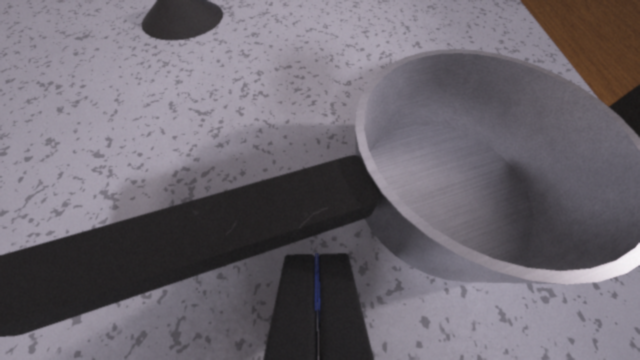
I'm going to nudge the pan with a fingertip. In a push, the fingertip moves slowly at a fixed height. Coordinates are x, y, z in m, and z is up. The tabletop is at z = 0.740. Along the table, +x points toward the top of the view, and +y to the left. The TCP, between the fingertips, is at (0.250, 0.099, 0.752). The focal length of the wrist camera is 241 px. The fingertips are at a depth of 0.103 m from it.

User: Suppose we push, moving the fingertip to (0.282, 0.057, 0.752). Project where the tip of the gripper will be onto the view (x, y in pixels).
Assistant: (400, 210)

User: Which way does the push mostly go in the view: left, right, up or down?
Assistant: right

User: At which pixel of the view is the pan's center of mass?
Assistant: (439, 178)

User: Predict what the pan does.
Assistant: It slides along with almost no turn.
